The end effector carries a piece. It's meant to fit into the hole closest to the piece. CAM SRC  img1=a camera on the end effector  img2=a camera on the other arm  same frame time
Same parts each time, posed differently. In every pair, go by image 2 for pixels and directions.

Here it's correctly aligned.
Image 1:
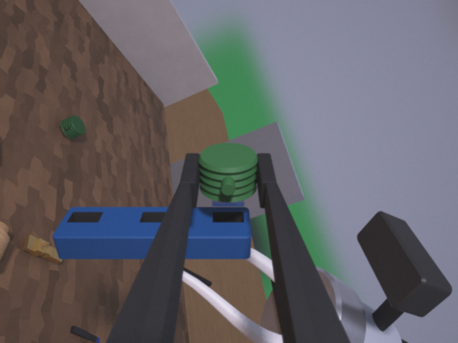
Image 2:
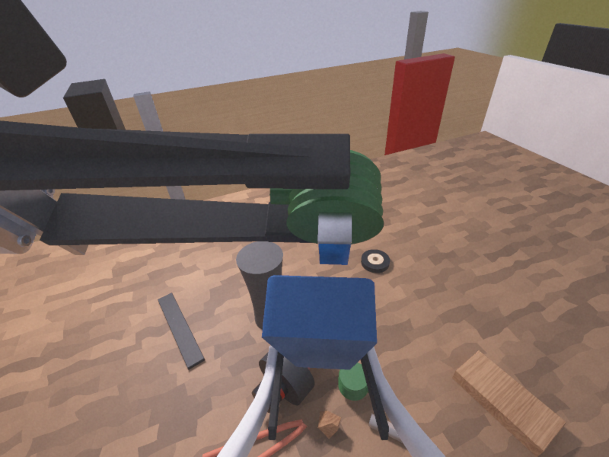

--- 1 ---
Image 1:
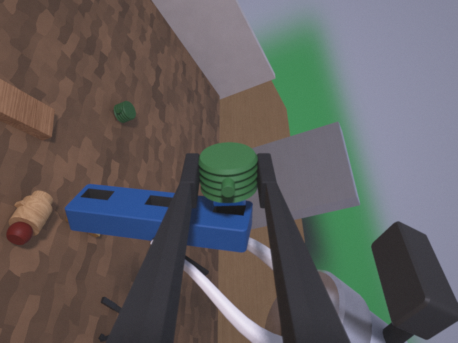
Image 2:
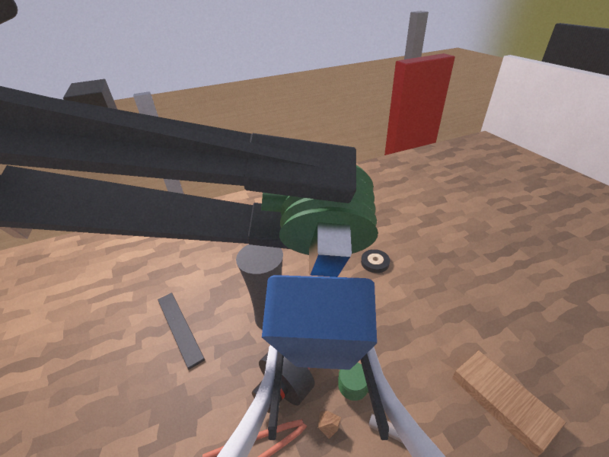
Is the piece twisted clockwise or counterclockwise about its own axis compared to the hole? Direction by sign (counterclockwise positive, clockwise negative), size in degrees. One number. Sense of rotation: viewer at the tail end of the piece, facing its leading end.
10.7

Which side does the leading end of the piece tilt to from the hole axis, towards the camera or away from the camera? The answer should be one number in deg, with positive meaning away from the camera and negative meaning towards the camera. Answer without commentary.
-1.8

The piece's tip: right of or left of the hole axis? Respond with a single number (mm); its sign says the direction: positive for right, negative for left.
-1.6

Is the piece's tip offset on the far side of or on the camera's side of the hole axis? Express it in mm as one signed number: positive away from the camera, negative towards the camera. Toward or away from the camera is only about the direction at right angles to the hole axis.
-0.4

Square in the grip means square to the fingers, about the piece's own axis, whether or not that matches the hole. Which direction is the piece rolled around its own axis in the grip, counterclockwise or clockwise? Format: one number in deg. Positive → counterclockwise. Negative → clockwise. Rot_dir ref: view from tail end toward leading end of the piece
0.0
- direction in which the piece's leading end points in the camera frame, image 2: [-0.02, 0.88, -0.48]
